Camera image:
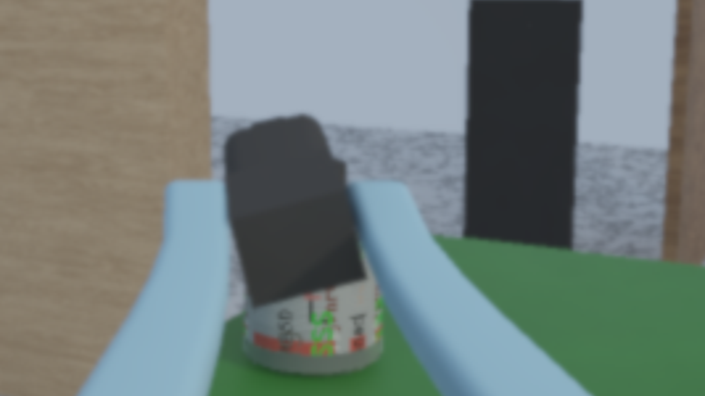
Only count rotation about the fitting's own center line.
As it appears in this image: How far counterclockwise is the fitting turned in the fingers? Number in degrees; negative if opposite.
+16
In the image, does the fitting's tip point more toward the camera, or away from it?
away
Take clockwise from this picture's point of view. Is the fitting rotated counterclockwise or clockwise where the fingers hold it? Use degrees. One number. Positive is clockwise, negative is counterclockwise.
-16
